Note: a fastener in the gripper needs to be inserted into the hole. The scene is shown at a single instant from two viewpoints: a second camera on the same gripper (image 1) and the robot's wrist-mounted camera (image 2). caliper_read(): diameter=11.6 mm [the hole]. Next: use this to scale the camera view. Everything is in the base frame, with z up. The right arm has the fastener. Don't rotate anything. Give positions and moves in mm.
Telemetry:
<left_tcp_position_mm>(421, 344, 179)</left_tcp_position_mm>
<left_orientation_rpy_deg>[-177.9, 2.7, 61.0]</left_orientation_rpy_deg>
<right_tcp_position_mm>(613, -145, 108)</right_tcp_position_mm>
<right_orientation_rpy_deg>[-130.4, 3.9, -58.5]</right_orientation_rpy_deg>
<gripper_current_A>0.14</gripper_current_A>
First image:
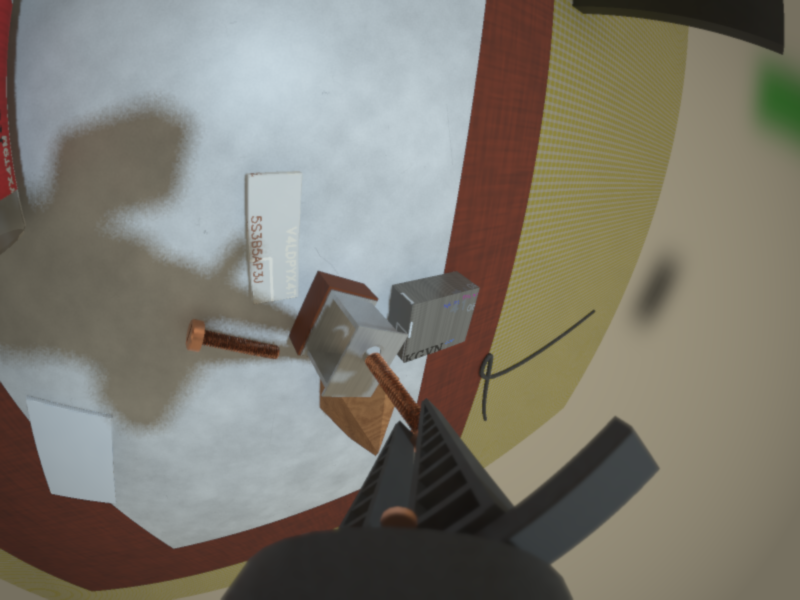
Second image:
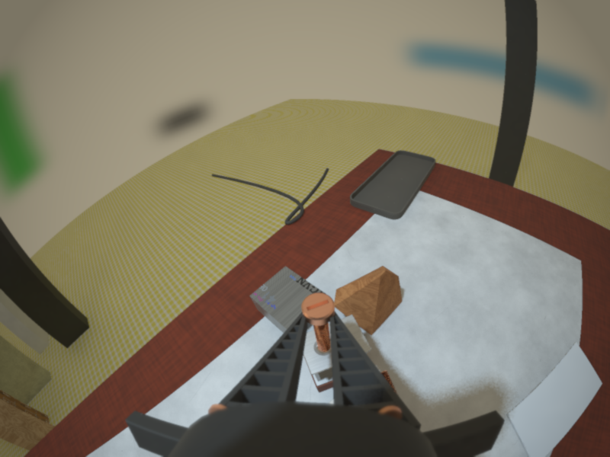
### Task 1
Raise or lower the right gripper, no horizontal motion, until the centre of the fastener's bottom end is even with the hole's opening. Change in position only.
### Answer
(0, 0, -2)
